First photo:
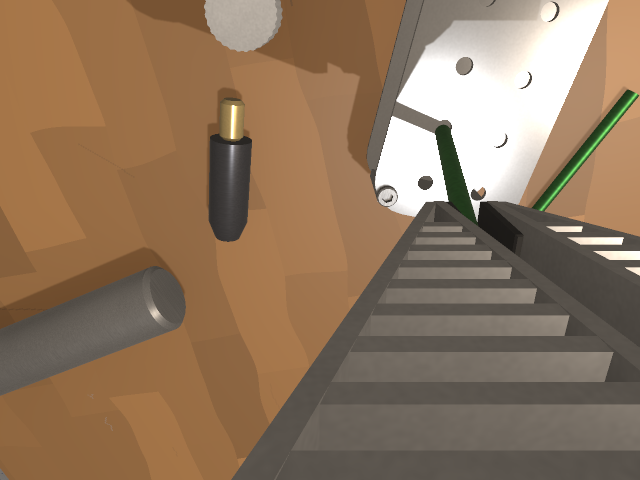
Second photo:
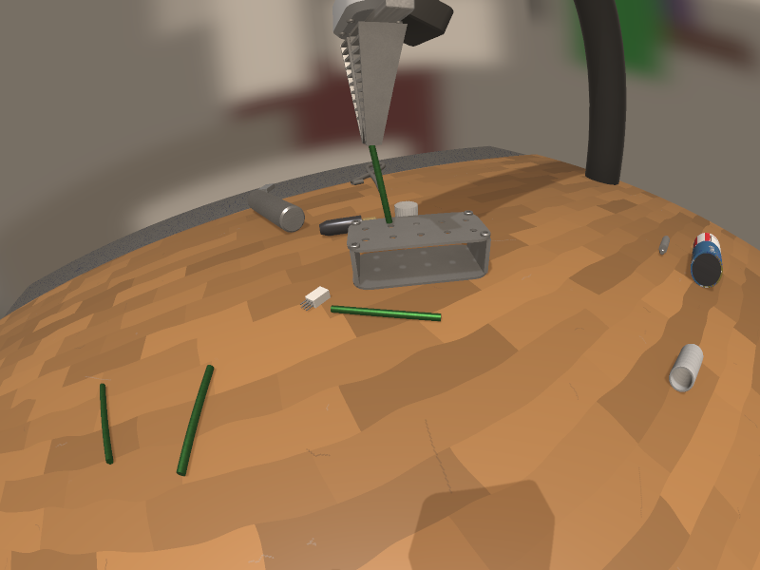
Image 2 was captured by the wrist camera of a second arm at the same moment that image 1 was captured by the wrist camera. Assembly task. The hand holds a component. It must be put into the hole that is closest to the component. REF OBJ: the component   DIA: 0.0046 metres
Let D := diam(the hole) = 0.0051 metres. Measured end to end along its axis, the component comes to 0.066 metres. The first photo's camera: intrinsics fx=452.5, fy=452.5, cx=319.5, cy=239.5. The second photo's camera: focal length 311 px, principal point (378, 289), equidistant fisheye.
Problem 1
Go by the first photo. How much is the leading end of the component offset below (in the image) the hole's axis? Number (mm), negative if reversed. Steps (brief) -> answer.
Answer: Leading end at (442, 132), hole at (443, 127)
Gap along the axis ≈ 2.4 mm
Pushed straight in, it lands at (440, 130)
Its miss has a component of 2.4 px toward the bottom of the picture
Scale that way ≈ 3.28 px/mm
Offset = 2.4 / 3.28 = 0.7 mm
So: +0.7

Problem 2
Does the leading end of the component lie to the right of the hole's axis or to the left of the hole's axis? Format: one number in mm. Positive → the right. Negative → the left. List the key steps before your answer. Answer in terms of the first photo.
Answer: Leading end at (442, 132), hole at (443, 127)
Gap along the axis ≈ 2.4 mm
Pushed straight in, it lands at (440, 130)
Its miss has a component of 2.7 px to the left
Scale that way ≈ 3.25 px/mm
Offset = 2.7 / 3.25 = 0.8 mm
So: -0.8

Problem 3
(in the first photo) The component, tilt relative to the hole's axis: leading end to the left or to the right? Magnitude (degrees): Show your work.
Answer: Leading end at (442, 132)
30 mm back along its center line: (452, 172)
If it were straight, that would be at (472, 161)
The difference has a component of 17.7 px to the left
At about 4.06 px/mm, that's 17.7 / 4.06 = 4.4 mm
Its tail end leans asin(4.4 / 30) = 8° that way, so its leading end points to the right
So: Right, 8°

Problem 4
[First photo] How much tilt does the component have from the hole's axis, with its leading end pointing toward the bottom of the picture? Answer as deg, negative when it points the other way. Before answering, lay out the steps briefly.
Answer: Leading end at (442, 132)
30 mm back along its center line: (452, 172)
If it were straight, that would be at (472, 161)
The difference has a component of 11.2 px toward the bottom of the picture
At about 3.96 px/mm, that's 11.2 / 3.96 = 2.8 mm
Its tail end leans asin(2.8 / 30) = 5° that way, so its leading end points toward the top of the picture
So: -5
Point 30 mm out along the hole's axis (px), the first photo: (473, 155)
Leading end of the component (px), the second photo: (389, 222)
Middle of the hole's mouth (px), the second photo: (391, 226)
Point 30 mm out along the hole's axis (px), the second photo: (387, 185)
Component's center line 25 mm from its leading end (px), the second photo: (381, 188)
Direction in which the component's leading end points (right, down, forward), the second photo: [0.22, 0.86, 0.46]
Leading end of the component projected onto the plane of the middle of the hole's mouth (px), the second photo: (389, 225)
